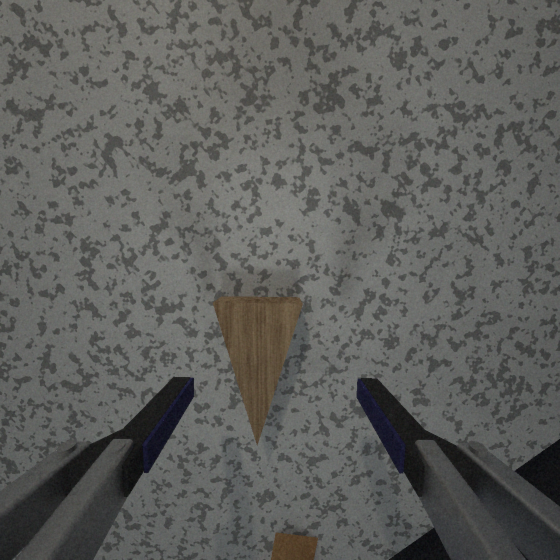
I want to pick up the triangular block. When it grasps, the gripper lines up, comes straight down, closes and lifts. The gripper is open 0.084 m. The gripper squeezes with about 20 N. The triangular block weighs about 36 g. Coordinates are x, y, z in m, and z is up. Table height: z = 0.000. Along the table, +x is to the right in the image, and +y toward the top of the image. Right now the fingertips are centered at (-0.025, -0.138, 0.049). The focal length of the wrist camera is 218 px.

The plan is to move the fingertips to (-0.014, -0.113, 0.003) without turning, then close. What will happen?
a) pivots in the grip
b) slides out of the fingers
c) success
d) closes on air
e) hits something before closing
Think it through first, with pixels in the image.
Open fingertips: (233, 315) and (350, 316)
Their height above the table: 0.003 m
Way in: a finger hits the triangular block at (225, 330).
Answer: e
